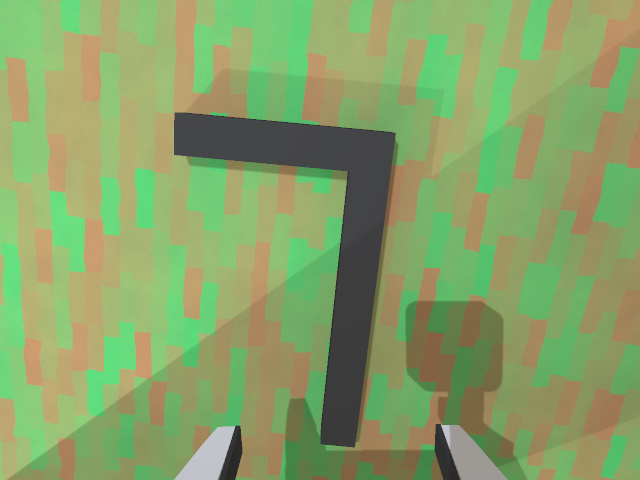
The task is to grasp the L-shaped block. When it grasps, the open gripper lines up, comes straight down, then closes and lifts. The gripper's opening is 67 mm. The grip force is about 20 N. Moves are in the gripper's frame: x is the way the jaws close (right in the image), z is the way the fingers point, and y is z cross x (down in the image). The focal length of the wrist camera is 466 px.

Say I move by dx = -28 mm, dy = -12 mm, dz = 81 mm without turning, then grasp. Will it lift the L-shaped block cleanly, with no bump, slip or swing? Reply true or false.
false

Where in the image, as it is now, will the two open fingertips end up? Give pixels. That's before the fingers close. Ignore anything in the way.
(215, 311) and (346, 309)

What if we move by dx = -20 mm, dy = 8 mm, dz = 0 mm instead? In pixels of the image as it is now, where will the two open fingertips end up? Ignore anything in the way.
(188, 458) and (377, 457)

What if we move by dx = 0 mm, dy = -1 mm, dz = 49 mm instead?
(261, 361) and (411, 360)

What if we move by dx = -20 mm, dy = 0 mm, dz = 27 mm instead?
(204, 394) and (369, 392)
